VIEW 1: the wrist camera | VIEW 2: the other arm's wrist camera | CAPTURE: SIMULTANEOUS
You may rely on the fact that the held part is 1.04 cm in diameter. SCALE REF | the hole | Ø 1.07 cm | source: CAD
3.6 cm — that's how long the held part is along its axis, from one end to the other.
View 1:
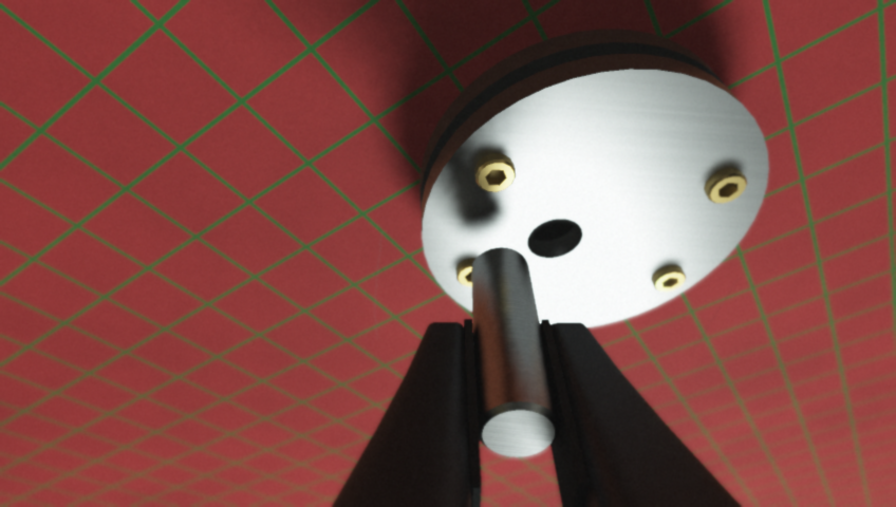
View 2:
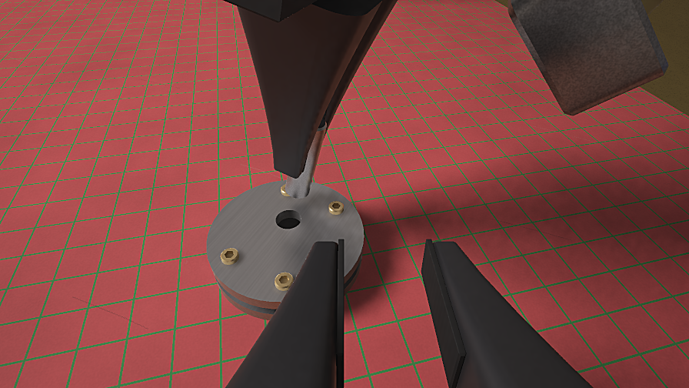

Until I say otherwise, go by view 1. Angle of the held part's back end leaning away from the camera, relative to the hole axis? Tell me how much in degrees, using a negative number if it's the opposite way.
-13
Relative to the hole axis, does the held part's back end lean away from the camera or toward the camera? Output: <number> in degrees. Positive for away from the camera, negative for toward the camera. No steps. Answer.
-13
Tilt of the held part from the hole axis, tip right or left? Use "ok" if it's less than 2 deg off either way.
ok
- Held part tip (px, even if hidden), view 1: (500, 268)
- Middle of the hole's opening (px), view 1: (554, 239)
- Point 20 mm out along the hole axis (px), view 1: (580, 324)
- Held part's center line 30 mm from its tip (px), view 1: (514, 397)
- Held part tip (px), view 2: (296, 190)
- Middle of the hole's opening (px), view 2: (288, 219)
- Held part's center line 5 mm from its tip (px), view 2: (298, 182)
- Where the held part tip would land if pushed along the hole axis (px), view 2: (297, 200)
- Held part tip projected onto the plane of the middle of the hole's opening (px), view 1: (495, 245)
